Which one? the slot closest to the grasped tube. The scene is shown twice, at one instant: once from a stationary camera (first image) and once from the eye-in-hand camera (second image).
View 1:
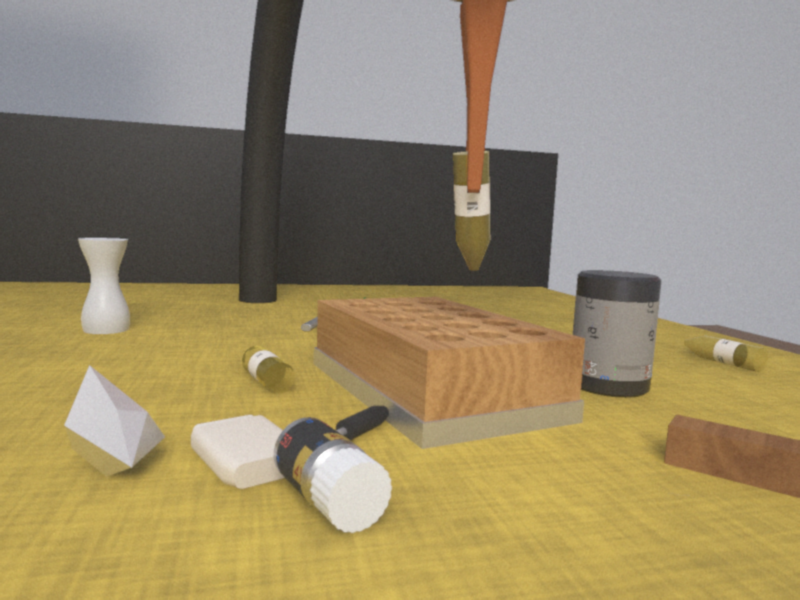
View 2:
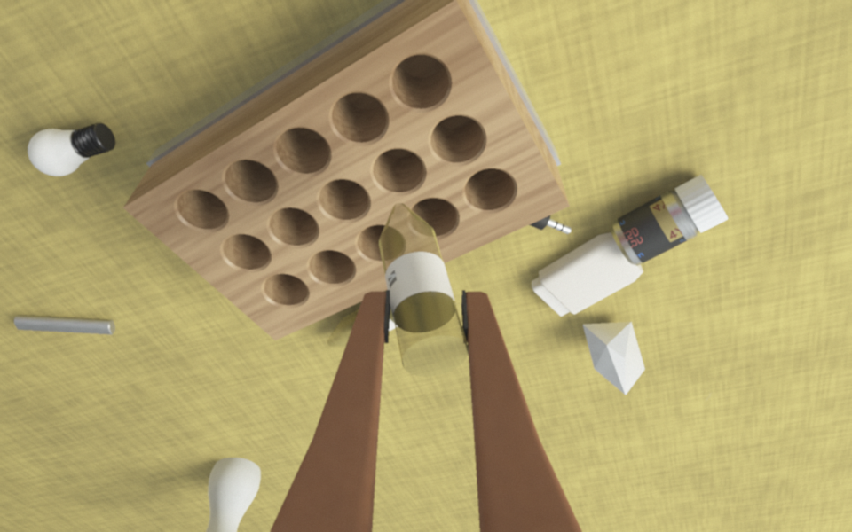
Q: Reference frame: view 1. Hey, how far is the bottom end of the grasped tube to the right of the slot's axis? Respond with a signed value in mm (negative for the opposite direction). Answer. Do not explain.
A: +5.2

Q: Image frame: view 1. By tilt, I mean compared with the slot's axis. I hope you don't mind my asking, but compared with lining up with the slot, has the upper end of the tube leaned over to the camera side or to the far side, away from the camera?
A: Camera side

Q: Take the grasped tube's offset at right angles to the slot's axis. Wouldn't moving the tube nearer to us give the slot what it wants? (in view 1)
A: No

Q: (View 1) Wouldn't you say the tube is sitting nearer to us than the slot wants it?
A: Yes

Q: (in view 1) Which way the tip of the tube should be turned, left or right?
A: It should be turned to the left.

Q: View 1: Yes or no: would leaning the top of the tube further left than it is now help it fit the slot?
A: no
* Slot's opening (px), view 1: (460, 324)
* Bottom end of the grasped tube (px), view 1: (473, 269)
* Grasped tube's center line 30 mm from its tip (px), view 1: (472, 211)
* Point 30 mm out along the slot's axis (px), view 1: (463, 267)
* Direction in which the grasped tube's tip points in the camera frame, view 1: [0.07, 0.95, 0.32]
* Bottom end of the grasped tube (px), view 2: (399, 208)
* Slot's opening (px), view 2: (398, 172)
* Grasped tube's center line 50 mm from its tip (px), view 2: (429, 330)
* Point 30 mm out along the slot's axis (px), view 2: (395, 222)
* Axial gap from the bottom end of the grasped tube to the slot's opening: 29.5 mm
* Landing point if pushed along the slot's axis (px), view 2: (402, 160)
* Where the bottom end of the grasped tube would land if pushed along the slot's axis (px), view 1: (470, 325)

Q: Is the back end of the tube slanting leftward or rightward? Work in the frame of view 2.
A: It slants rightward.

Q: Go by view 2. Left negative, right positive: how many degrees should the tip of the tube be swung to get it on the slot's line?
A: 11.1°
